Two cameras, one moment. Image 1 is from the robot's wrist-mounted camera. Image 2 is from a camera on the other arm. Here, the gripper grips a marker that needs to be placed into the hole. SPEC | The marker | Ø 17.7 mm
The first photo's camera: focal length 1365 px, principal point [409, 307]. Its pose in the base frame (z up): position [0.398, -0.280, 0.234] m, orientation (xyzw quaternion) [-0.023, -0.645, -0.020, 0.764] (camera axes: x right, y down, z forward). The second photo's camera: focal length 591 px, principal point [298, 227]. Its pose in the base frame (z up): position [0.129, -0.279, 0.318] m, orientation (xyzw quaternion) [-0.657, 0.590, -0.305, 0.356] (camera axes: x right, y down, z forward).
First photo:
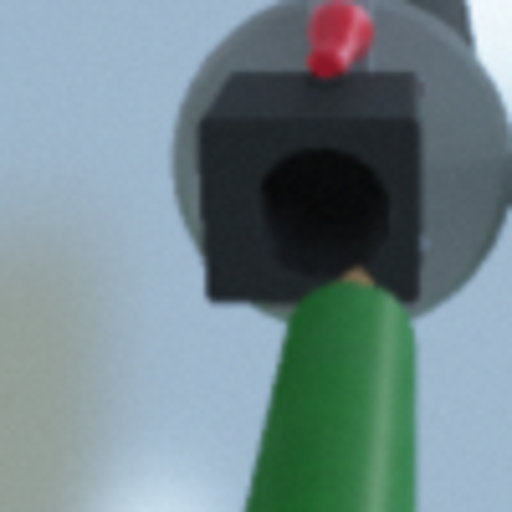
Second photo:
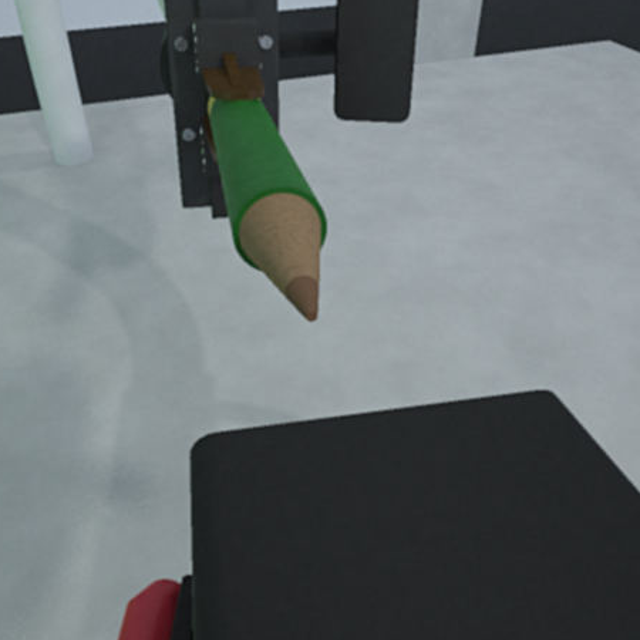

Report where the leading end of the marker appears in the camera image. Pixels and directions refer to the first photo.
[357, 273]

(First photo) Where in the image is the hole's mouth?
[322, 214]

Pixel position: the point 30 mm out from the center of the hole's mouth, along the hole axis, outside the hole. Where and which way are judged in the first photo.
[310, 271]

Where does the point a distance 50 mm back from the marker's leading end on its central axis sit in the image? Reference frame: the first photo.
[342, 412]

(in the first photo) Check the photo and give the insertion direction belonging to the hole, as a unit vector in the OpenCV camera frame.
[0.00, -0.35, 0.94]

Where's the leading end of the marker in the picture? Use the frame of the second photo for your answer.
[311, 316]

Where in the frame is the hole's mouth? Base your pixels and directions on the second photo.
[374, 534]

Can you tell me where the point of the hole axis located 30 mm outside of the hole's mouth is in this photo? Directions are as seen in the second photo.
[313, 355]

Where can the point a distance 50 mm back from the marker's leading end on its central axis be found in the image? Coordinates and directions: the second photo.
[265, 190]

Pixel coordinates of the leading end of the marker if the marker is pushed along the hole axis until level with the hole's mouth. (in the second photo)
[373, 483]

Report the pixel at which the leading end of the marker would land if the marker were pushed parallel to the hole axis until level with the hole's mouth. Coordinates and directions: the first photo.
[363, 216]

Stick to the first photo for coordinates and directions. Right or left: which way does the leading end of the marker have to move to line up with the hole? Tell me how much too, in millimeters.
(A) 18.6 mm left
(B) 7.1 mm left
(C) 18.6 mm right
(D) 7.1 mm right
B

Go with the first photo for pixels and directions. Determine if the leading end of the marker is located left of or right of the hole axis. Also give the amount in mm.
Right, 7.1 mm

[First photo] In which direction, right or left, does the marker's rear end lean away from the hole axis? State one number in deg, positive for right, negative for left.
0

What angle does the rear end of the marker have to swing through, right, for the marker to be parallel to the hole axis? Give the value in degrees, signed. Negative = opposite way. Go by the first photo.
0

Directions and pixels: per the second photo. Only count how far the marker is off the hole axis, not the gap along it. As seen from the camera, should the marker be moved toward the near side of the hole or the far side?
far
